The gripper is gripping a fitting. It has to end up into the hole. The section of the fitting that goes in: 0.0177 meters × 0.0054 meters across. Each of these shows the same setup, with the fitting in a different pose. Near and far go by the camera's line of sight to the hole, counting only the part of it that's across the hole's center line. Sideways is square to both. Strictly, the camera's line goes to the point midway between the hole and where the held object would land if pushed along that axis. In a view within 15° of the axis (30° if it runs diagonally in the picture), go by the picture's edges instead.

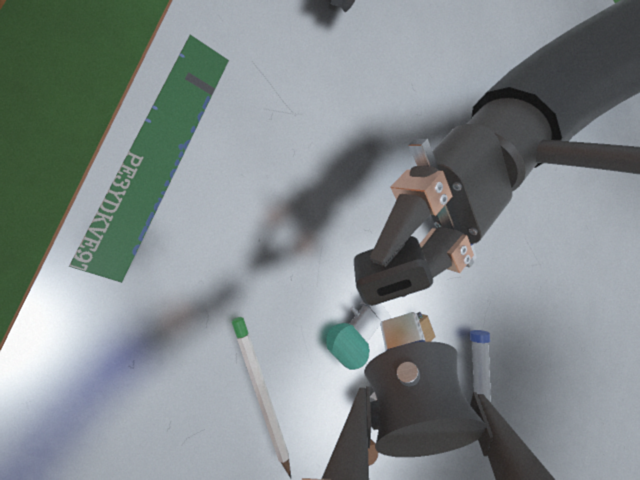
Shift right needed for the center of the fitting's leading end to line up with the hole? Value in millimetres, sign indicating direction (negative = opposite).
1
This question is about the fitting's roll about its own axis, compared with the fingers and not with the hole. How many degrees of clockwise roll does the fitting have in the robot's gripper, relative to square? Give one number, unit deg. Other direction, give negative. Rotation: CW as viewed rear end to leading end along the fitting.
-22
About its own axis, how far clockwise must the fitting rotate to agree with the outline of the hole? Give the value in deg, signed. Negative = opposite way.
-1
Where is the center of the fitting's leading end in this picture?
[398, 319]
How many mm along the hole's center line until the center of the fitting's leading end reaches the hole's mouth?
21 mm

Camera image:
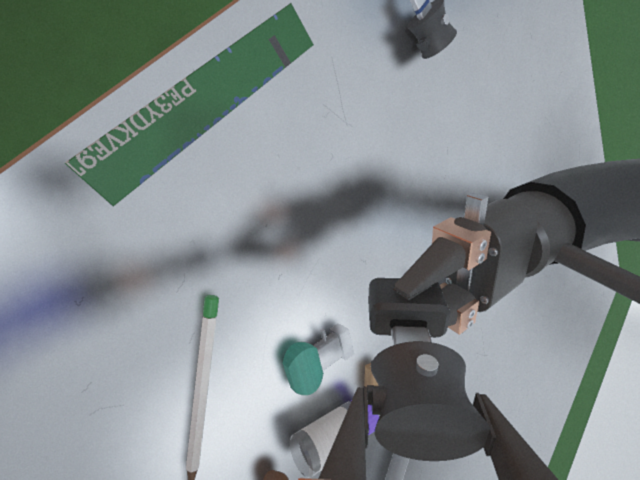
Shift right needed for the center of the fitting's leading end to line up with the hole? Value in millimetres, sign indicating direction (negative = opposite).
0
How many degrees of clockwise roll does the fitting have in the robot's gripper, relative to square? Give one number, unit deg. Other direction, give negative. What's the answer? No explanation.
0
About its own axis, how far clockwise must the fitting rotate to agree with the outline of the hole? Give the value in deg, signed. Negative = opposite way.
0
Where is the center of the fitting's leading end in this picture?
[409, 331]
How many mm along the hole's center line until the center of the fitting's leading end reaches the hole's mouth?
5 mm

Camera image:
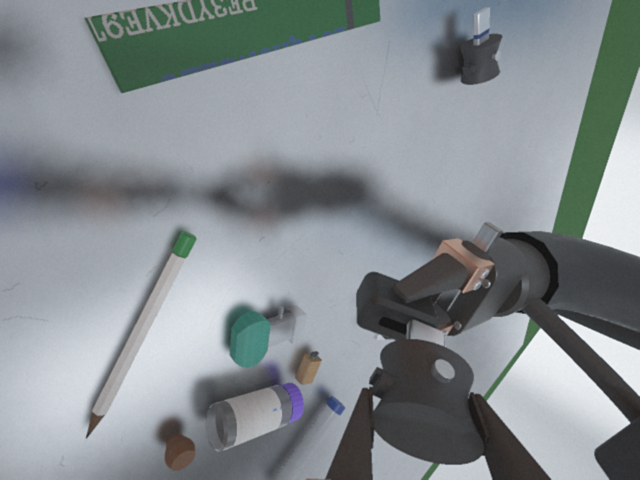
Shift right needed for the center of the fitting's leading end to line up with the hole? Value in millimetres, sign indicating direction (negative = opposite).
-13
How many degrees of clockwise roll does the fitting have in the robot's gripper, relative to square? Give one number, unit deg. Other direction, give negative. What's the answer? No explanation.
19
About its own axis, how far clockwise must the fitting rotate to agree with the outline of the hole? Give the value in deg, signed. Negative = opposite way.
3
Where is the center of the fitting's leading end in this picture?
[425, 329]
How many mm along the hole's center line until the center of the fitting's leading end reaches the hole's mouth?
2 mm

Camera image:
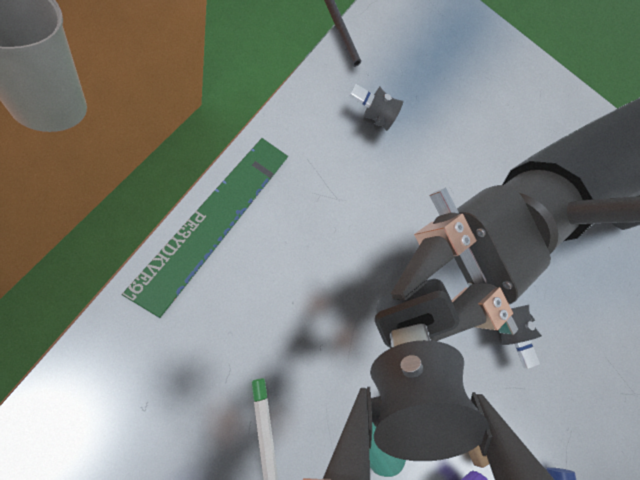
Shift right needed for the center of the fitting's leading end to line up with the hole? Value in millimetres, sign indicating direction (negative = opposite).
4
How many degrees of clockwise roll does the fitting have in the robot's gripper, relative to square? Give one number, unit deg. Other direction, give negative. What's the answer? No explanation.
-21
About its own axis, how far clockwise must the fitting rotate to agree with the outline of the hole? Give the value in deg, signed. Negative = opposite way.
-6
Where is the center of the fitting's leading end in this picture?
[408, 331]
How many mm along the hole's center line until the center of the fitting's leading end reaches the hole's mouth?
3 mm

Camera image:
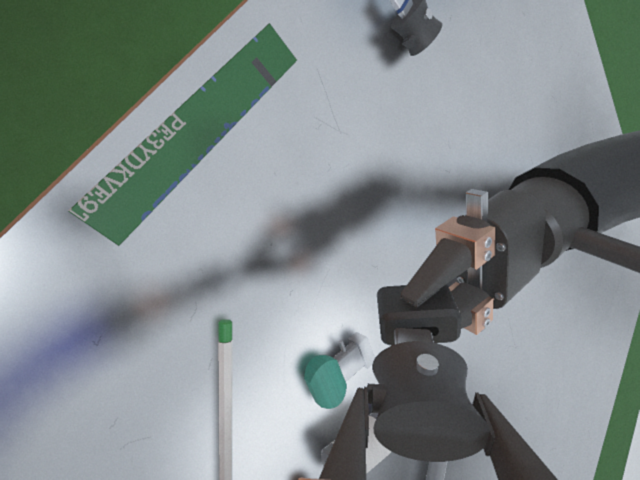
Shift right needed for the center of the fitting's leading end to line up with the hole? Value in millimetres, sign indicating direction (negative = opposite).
3
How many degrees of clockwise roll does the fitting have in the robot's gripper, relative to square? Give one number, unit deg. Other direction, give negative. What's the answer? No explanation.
0
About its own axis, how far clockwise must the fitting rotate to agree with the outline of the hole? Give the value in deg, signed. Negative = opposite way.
-7
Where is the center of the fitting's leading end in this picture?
[412, 332]
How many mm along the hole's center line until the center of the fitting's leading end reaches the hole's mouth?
1 mm

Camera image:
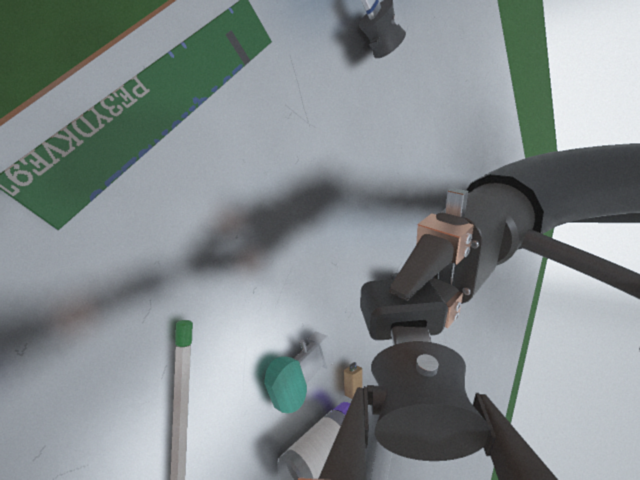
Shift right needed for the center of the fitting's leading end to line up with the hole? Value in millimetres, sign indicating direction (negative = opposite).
1
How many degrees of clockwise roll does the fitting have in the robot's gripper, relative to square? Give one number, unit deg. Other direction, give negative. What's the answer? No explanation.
0
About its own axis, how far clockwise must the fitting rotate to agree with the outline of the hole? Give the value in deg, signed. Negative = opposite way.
0
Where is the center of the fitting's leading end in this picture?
[409, 331]
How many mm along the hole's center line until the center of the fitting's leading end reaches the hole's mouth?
2 mm

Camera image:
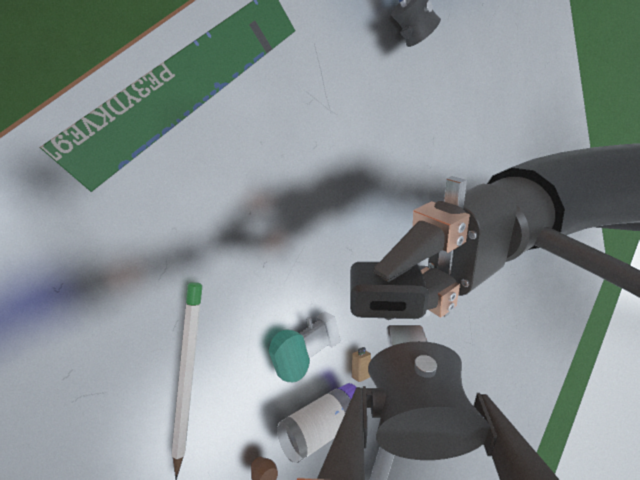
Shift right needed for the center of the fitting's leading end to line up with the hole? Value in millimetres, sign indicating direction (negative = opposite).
-6
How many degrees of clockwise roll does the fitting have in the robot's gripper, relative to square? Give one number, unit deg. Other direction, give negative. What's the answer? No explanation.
0
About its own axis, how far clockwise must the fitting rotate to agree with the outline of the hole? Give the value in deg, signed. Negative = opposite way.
0
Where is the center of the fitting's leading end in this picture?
[404, 328]
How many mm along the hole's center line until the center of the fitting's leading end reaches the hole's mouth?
10 mm
